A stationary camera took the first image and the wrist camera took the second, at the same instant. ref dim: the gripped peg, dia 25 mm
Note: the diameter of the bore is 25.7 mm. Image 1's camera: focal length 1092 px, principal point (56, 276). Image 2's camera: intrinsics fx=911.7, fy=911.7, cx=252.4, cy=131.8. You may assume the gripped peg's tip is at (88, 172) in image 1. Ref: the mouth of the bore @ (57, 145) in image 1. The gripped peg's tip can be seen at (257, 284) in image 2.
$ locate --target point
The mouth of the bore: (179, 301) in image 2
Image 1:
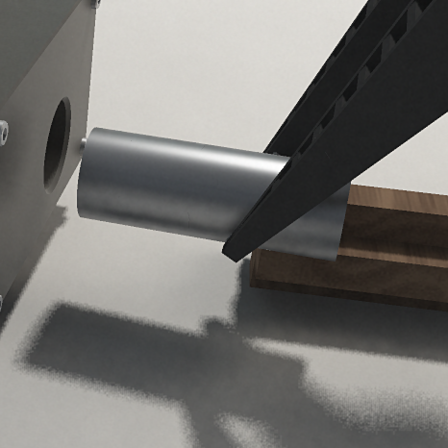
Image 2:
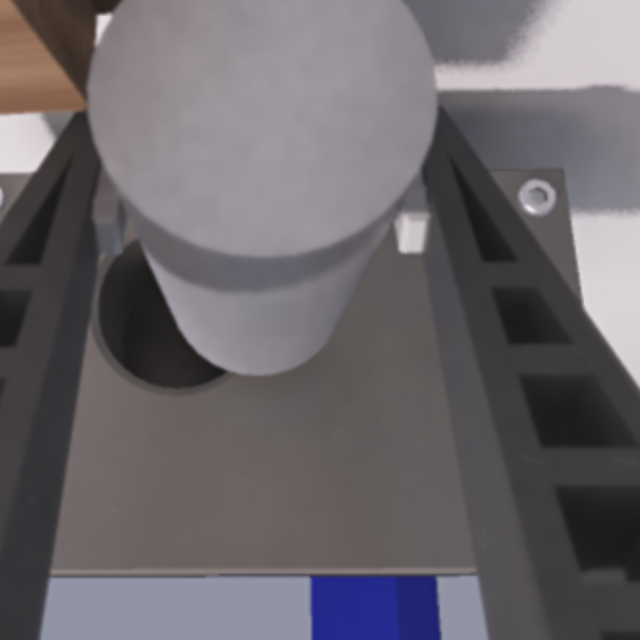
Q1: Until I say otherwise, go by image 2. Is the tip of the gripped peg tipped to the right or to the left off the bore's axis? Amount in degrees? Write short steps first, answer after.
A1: Tip at (257, 284)
50 mm back along its center line: (260, 170)
If it were straight, that would be at (257, 152)
The difference has a component of 3.4 px to the right
At about 11.0 px/mm, that's 3.4 / 11.0 = 0.3 mm
Its back end leans asin(0.3 / 50) = 0° that way
Answer: 0 degrees
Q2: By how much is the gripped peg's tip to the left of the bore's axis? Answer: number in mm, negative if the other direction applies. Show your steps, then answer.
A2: Tip at (257, 284), bore at (179, 301)
Gap along the axis ≈ 12.3 mm
Pushed straight in, it lands at (257, 303)
Its miss has a component of 78.2 px to the right
Scale that way ≈ 6.49 px/mm
Offset = 78.2 / 6.49 = 12.0 mm
Answer: -12.0
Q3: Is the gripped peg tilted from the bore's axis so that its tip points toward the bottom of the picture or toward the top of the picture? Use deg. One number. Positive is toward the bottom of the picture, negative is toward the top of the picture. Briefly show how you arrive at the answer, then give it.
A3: Tip at (257, 284)
50 mm back along its center line: (260, 170)
If it were straight, that would be at (257, 152)
The difference has a component of 17.2 px toward the bottom of the picture
At about 10.25 px/mm, that's 17.2 / 10.25 = 1.7 mm
Its back end leans asin(1.7 / 50) = 2° that way, so its tip points toward the top of the picture
Answer: -2
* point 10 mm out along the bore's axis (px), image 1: (91, 152)
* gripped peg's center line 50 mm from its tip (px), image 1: (272, 202)
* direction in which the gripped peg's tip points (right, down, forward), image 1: [-0.96, -0.18, 0.22]
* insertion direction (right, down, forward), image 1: [-0.96, -0.20, 0.19]
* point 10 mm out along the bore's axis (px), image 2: (174, 286)
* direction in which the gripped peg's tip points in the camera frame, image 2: [0.00, 0.36, 0.93]
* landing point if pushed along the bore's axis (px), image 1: (45, 164)
